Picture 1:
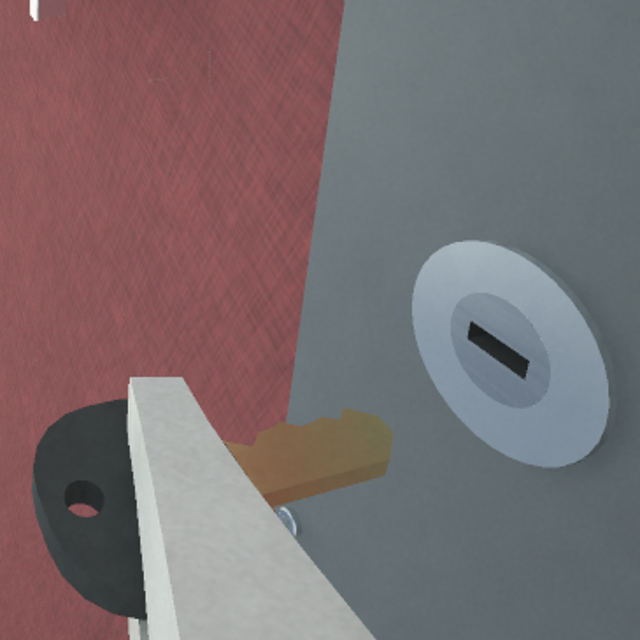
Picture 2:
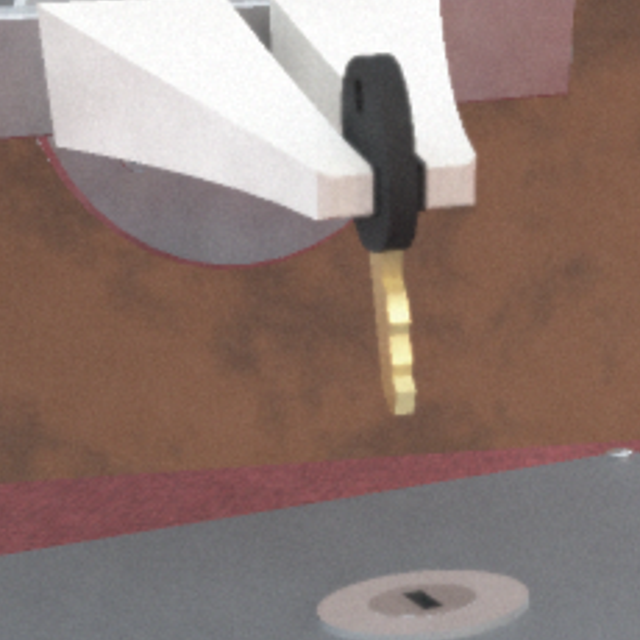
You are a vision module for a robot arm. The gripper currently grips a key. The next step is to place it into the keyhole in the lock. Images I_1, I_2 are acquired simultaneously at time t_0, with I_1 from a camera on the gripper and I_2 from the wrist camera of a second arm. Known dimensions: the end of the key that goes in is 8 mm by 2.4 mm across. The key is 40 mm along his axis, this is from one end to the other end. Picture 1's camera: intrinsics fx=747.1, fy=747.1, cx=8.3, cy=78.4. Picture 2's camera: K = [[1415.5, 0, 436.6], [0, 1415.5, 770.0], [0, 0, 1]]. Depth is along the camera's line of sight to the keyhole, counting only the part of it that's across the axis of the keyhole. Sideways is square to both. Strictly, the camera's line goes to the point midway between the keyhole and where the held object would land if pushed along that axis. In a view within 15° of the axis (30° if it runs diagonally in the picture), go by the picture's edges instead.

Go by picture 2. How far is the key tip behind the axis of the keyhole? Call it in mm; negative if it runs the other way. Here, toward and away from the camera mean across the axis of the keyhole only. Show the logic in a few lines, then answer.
Picture 2: leading end at [401, 412], keyhole at [422, 600]
Picture 1: leading end at [383, 431], keyhole at [497, 349]
Let g be the gap along the axis, d the offset away from picture 2's camera, and s the offset to the right in picture 2
s ≈ -0.5 mm
In picture 2 it looks 23.5 mm out along the axis: 0.96 g + 0.29 d = 23.5
In picture 1 it looks 5.4 mm across the axis (down is positive): 0.91 d + 0.41 s = 5.4
Solving: g = 22.6 mm, d = 6.2 mm
Answer: 6.2
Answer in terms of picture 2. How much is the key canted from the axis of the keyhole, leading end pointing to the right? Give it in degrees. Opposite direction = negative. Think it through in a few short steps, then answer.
Leading end at [401, 412]
30 mm back along its center line: [378, 153]
If it were straight, that would be at [378, 153]
The difference has a component of 0.0 px to the left
At about 8.54 px/mm, that's 0.0 / 8.54 = 0.0 mm
Its tail end leans asin(0.0 / 30) = 0° that way
Answer: 0
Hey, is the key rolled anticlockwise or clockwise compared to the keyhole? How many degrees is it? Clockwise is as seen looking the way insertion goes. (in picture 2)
Clockwise, 5°
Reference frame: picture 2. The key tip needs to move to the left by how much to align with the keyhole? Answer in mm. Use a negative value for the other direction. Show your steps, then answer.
Leading end at [401, 412], keyhole at [422, 600]
Gap along the axis ≈ 22.7 mm
Pushed straight in, it lands at [417, 586]
Its miss has a component of 3.9 px to the left
Scale that way ≈ 7.69 px/mm
Offset = 3.9 / 7.69 = 0.5 mm
Answer: -0.5
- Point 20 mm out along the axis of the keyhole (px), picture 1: [366, 380]
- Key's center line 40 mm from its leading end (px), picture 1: [45, 519]
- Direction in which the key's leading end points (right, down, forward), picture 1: [0.96, -0.09, 0.27]
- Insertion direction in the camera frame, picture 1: [0.96, -0.09, 0.27]
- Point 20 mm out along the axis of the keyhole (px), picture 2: [408, 443]
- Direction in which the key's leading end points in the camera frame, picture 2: [0.08, 0.91, 0.40]
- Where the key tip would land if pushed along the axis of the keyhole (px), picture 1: [538, 391]
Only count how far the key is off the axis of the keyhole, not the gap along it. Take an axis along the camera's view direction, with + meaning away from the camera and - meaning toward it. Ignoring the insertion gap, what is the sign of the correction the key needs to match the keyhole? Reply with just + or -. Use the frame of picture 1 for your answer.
+
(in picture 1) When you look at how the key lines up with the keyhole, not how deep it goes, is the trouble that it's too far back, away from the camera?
No
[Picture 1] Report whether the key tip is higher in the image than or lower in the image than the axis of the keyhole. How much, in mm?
Lower, 5.5 mm
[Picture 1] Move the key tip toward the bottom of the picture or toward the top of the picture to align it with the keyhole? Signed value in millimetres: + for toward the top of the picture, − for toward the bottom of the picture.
5.5
